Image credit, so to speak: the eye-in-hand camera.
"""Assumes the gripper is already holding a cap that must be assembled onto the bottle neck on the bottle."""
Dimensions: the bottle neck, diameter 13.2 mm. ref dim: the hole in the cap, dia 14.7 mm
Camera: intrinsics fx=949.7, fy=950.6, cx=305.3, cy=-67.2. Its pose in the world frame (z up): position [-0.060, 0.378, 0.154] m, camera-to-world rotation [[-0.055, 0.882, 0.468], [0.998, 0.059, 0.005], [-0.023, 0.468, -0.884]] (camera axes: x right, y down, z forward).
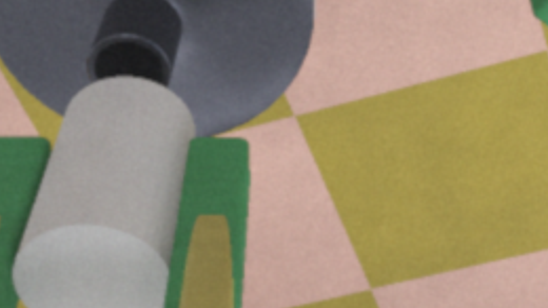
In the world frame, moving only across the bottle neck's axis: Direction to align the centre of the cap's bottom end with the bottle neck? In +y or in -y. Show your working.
Move right ≈ -2.7 mm, along [0.26, 0.97, 0.00]
Move away from the camera ≈ -3.4 mm, along [0.97, -0.26, 0.00]
y: -2.7 × 0.97 + -3.4 × -0.26 = -1.7 mm
So: -y
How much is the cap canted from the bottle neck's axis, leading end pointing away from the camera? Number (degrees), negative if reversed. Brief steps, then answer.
If it were straight, the cap would be seen about 41° from end-on
It's seen about 41° from end-on
Its tail end leans 41 - 41 = 0°
So: 0
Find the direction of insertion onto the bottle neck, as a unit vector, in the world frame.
[0.00, 0.00, -1.00]
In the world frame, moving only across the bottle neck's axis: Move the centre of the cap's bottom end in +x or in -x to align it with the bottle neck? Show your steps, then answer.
Move right ≈ -2.7 mm, along [0.26, 0.97, 0.00]
Move away from the camera ≈ -3.4 mm, along [0.97, -0.26, 0.00]
x: -2.7 × 0.26 + -3.4 × 0.97 = -4.0 mm
So: -x
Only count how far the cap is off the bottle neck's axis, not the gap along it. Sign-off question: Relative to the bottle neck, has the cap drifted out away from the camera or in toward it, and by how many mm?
Out away from the camera, 3.4 mm
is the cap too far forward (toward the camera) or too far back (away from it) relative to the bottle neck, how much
too far back, 3.4 mm
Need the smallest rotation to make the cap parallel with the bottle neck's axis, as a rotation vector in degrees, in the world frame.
[1, -1, 0]
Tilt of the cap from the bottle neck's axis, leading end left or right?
left
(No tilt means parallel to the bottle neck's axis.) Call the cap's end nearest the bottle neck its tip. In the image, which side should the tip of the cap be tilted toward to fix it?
Right
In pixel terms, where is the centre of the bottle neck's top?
[128, 70]
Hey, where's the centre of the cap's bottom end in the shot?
[130, 128]
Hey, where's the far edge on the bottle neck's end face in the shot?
[119, 103]
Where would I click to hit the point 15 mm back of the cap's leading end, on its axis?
[112, 202]
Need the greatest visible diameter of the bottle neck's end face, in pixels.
86
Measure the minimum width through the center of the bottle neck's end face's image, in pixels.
68
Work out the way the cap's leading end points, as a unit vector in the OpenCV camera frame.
[0.00, -0.48, 0.88]
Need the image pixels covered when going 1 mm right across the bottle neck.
6.5
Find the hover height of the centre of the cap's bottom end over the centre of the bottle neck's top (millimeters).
8.6
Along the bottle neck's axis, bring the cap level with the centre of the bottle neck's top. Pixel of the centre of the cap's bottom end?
[140, 92]
